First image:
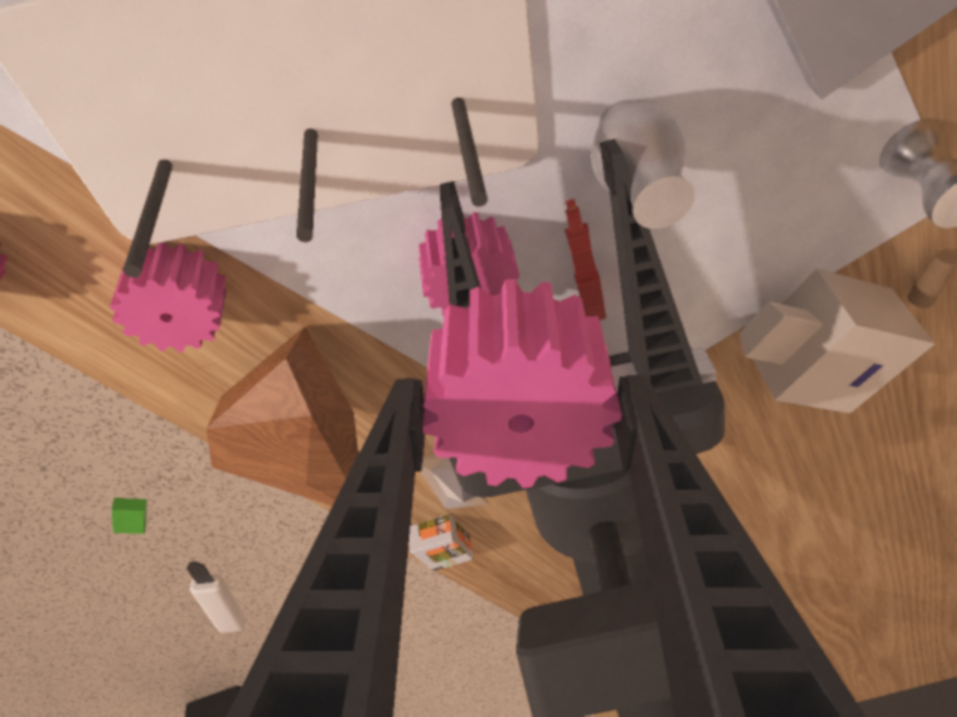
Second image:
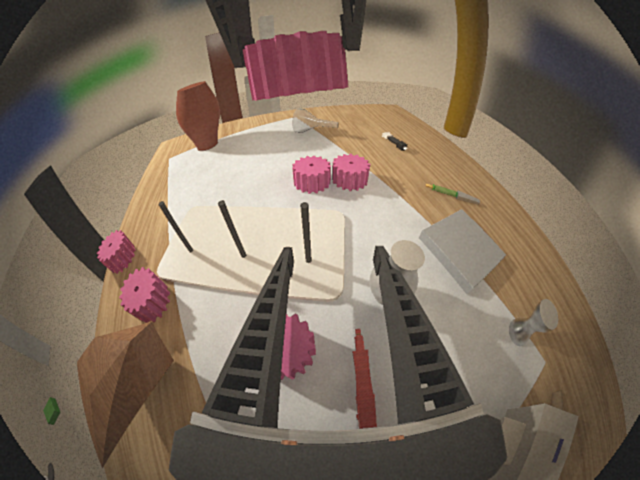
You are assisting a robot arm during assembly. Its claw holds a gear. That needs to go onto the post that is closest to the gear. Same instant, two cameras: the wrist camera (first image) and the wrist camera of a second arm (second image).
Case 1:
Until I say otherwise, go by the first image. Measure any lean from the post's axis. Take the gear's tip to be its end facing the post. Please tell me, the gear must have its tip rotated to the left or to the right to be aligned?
To the left.

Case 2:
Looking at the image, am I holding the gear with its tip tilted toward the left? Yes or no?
No

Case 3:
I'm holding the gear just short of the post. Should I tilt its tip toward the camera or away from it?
Toward the camera.

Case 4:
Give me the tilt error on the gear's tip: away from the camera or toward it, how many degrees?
Away from the camera, 10°

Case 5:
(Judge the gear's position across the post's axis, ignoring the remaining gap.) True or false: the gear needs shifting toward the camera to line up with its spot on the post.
False

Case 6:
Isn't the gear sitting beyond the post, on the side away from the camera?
No

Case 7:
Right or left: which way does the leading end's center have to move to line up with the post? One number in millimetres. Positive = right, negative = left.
-0.8

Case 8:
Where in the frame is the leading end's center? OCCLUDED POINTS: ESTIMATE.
[517, 352]

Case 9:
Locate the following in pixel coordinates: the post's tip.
[479, 200]

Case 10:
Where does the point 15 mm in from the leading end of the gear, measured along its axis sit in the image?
[519, 395]

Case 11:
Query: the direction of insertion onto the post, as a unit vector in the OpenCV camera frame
[-0.13, -0.74, 0.66]

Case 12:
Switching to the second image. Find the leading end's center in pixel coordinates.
[300, 91]

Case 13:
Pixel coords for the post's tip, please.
[304, 204]

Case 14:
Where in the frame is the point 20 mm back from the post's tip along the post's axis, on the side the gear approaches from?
[302, 177]

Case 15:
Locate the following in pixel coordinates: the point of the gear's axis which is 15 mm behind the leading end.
[295, 59]

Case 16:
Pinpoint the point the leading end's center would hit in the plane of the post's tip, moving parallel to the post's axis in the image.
[306, 201]

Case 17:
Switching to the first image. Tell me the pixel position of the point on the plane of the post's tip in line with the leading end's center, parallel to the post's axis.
[480, 192]

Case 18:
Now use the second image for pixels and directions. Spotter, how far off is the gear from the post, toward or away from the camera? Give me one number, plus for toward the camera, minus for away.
-2.7 mm

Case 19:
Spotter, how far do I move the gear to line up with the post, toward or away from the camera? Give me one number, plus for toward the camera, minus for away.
+2.7 mm
